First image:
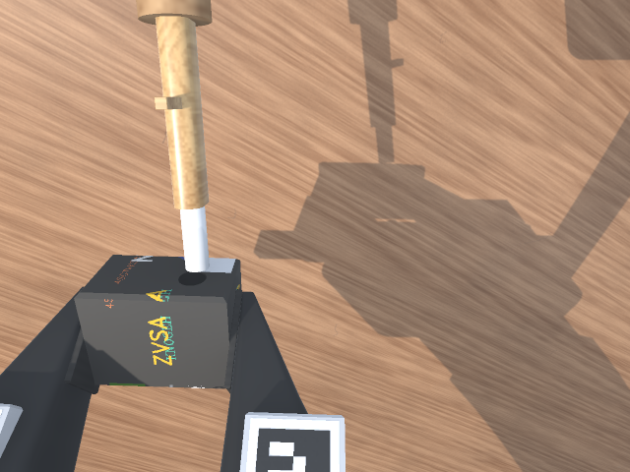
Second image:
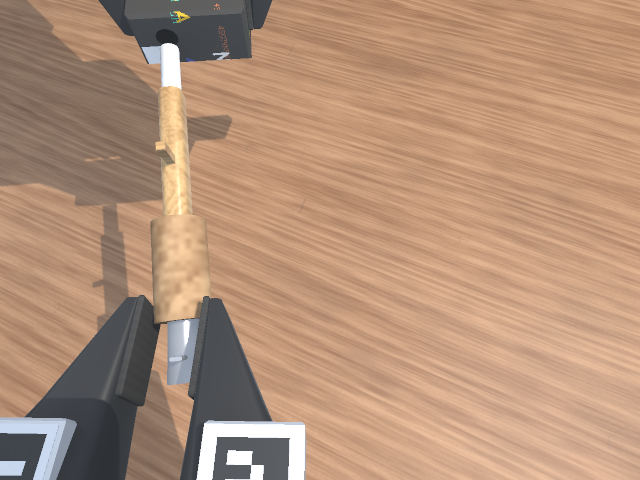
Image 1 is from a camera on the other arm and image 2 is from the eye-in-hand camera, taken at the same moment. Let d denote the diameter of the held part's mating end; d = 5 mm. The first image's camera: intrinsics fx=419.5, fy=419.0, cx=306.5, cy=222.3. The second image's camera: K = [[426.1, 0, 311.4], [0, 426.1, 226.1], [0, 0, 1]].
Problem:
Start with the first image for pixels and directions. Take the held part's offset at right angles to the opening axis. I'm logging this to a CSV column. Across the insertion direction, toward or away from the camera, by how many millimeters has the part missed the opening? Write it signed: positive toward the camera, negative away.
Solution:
-3
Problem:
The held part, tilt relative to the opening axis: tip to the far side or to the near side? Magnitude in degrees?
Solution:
near side, 9 deg
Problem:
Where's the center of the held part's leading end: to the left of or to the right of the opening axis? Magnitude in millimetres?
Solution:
right, 1 mm
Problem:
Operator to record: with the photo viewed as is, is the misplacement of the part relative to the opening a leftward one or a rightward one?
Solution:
Rightward
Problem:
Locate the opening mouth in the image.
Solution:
(192, 278)
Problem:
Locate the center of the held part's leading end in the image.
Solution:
(197, 268)
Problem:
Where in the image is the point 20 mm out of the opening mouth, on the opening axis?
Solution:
(183, 187)
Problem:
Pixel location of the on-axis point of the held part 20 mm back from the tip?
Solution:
(189, 174)
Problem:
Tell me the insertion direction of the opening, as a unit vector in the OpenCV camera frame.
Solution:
[-0.03, 0.91, 0.42]
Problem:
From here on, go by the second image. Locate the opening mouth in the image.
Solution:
(167, 37)
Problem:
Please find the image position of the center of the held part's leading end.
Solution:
(169, 49)
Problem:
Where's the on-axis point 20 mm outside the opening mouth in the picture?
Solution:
(163, 99)
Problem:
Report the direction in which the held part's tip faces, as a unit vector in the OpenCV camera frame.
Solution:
[-0.12, -0.96, 0.23]
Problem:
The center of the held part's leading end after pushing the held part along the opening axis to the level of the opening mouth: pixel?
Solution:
(169, 47)
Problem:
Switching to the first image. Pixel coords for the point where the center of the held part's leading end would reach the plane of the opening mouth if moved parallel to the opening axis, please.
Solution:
(197, 270)
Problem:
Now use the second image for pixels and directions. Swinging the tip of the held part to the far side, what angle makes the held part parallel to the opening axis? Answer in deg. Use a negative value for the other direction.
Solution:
+8
